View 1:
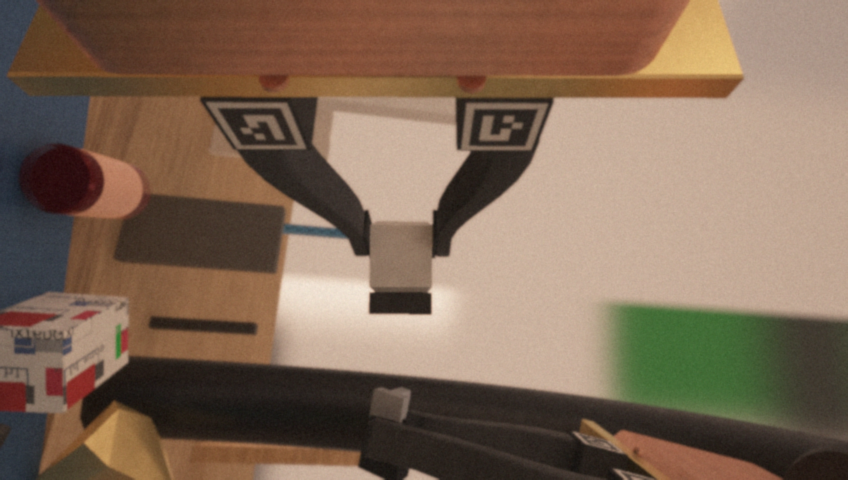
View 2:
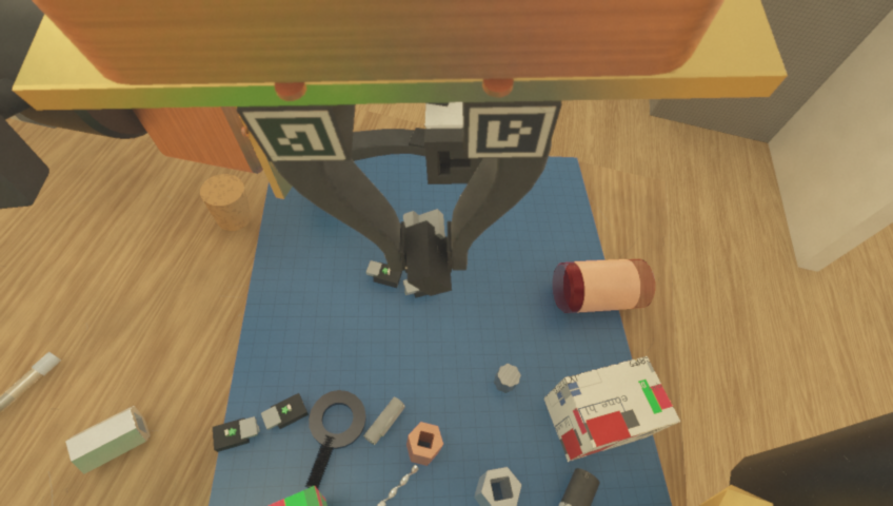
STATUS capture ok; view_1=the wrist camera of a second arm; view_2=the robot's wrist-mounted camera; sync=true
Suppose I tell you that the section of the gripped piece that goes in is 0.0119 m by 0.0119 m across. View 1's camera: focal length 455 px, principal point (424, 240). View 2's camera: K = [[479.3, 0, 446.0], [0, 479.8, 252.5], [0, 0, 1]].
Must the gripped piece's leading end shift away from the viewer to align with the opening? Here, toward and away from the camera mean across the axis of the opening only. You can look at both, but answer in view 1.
yes

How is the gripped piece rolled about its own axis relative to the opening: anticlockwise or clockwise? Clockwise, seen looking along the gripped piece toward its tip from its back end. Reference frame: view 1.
anticlockwise

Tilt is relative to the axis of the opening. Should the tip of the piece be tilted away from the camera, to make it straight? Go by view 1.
Yes

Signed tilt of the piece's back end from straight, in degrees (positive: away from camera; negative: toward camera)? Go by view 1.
+5°

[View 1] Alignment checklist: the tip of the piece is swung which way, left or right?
right

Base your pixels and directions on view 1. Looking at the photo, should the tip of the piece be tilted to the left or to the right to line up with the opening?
To the left.

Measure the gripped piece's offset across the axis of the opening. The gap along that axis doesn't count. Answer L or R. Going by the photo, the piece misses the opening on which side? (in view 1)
L
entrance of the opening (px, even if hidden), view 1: (401, 313)
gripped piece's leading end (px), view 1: (397, 391)
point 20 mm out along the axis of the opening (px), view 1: (401, 368)
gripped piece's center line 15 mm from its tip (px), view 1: (389, 434)
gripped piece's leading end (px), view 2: (426, 215)
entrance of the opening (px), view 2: (454, 163)
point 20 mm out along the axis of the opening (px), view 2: (454, 201)
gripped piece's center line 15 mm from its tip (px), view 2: (428, 253)
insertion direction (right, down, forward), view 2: [0.00, -0.81, 0.59]
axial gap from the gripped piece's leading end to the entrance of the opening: 26 mm
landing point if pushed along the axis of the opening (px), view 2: (427, 165)
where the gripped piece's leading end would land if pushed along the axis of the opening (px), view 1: (398, 314)

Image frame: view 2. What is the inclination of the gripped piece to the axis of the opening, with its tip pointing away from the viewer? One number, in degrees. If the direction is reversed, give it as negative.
-10

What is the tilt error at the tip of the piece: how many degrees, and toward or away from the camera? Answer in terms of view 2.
10° toward the camera
